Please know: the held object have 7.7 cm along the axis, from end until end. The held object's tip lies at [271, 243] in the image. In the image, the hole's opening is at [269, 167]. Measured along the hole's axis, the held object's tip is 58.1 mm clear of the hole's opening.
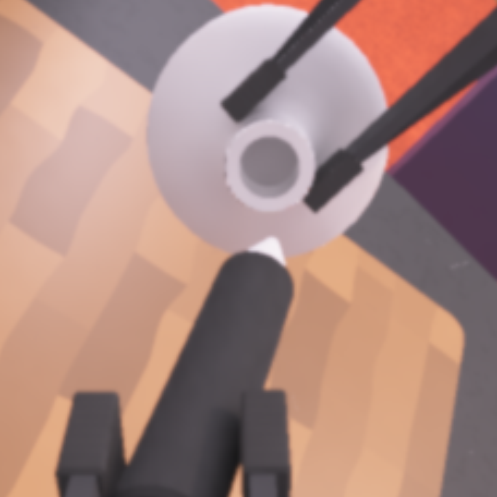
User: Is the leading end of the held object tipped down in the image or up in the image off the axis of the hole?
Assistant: Up

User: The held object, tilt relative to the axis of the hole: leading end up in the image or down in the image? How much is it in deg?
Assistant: 12 deg up

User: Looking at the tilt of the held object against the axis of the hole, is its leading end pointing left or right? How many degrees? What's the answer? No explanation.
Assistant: 11 deg right

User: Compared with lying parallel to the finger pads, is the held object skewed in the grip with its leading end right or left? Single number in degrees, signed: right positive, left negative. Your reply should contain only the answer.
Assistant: 12

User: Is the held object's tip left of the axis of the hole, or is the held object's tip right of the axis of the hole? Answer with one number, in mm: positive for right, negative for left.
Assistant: -0.3

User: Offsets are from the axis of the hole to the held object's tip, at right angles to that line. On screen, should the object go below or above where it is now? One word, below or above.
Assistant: above

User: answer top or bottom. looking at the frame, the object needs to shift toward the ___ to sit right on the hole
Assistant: top
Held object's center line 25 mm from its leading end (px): [245, 312]
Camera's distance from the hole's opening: 22.9 cm
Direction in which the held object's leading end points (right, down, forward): [0.19, -0.59, 0.78]
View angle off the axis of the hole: 10 deg
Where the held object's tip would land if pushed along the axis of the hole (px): [268, 182]
